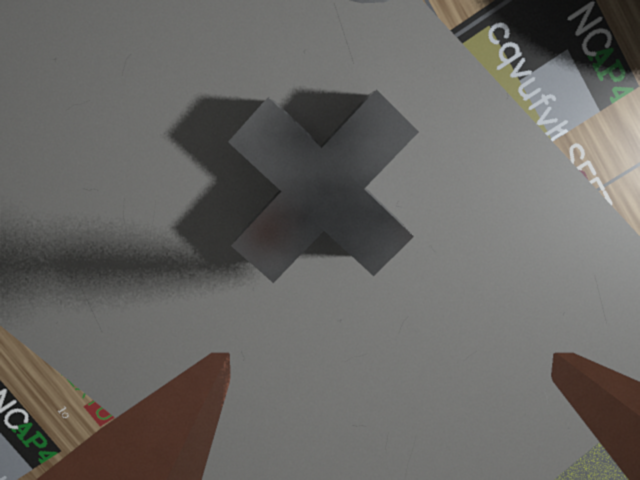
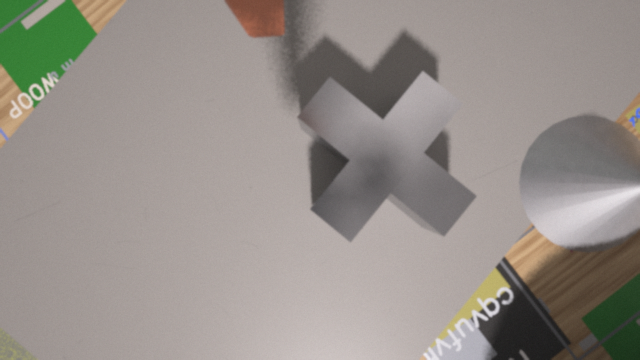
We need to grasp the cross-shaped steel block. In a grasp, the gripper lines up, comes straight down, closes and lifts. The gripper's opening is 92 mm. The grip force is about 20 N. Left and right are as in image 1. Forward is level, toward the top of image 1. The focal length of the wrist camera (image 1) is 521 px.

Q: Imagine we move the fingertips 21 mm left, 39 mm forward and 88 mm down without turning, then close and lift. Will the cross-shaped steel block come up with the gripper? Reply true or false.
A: true

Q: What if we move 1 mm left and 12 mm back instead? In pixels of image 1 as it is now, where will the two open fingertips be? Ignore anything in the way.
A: (228, 403) and (544, 403)

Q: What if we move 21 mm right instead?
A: (303, 364) and (624, 364)

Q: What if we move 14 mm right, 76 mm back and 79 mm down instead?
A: (294, 439) and (491, 439)

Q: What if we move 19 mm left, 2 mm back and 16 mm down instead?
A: (178, 348) and (469, 348)

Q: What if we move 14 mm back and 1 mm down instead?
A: (232, 408) and (546, 408)
